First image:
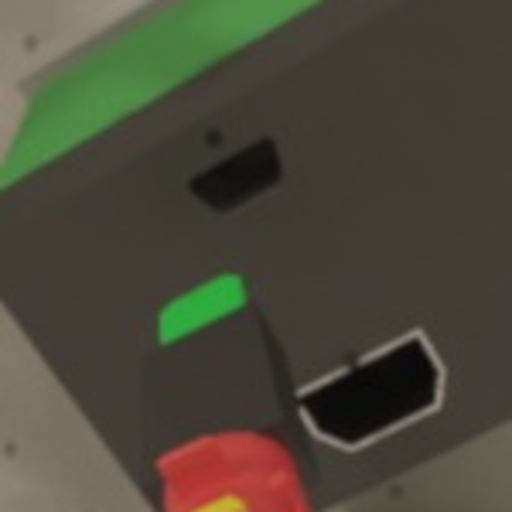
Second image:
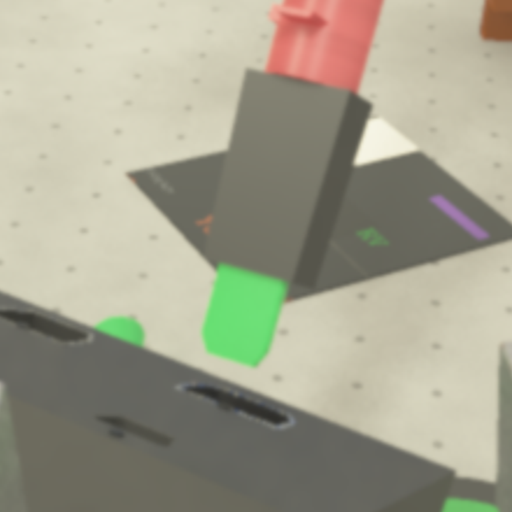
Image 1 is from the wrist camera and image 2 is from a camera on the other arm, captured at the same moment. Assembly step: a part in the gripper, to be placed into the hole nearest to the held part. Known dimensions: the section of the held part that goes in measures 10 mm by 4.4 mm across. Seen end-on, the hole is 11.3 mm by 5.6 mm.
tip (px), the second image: [234, 361]
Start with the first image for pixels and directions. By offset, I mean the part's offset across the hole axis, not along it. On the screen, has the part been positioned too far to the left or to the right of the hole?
It has been positioned too far to the left.
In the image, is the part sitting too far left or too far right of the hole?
Left
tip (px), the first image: [206, 300]
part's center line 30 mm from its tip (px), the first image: [225, 447]
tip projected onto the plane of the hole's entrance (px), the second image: [210, 443]
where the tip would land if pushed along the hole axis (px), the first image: [211, 258]
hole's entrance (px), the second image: [138, 429]
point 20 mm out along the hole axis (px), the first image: [232, 247]
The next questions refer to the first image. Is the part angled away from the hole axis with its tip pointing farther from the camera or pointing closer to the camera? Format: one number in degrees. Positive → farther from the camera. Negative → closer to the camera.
-3
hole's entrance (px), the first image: [239, 180]
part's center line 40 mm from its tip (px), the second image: [317, 58]
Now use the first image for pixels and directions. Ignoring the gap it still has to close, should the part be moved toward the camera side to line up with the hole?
Yes
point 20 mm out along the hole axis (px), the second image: [177, 284]
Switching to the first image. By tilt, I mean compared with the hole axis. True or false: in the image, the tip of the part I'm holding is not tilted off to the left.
False
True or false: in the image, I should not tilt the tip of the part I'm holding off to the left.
True
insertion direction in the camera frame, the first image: [0.03, -0.54, 0.84]
